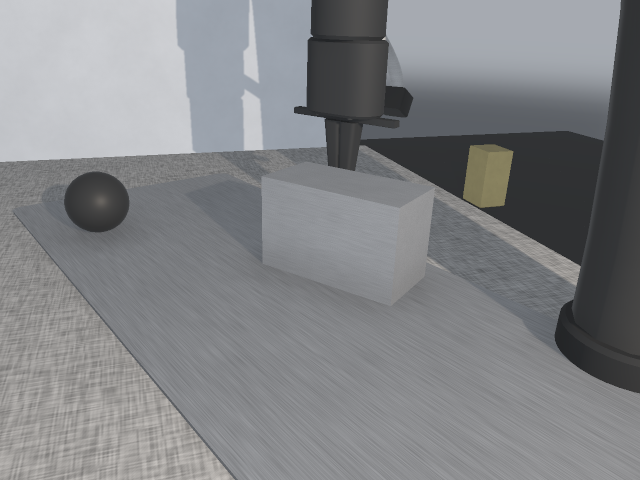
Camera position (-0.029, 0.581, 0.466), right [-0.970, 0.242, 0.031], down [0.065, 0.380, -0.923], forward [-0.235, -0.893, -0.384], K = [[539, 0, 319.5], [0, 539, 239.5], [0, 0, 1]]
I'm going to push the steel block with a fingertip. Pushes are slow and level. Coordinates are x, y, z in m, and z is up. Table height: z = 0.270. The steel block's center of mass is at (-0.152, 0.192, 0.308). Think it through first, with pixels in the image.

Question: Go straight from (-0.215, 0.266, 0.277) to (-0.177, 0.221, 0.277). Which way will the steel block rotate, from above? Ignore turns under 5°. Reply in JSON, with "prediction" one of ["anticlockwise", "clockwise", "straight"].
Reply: Center of mass: (344, 227)
Path: (452, 297) to (383, 275)
Looking along the push, its line passes 0.001 m right of the center of mass.
That leaves almost no lever to turn it.
Answer: {"prediction": "straight"}
